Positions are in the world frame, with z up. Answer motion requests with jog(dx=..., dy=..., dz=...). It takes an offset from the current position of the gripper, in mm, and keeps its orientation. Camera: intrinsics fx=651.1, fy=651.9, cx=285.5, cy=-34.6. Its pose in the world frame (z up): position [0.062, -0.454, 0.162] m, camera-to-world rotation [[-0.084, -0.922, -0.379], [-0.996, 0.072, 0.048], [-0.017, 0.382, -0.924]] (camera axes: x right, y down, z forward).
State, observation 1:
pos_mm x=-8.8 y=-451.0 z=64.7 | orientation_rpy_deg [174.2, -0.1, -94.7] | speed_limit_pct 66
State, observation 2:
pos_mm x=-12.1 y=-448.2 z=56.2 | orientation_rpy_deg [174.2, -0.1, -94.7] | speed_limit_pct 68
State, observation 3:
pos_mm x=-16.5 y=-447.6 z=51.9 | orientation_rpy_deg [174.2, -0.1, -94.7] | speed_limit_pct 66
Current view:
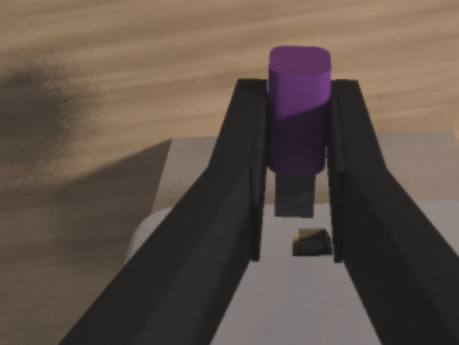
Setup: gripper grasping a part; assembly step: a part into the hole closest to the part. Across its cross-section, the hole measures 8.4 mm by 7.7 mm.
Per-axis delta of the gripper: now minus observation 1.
x=-7.7 y=3.4 z=-12.8

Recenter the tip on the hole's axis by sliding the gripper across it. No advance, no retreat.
jog(dx=-0.1, dy=-3.5, dz=0.5)

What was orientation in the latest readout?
[174.2, -0.1, -94.7]
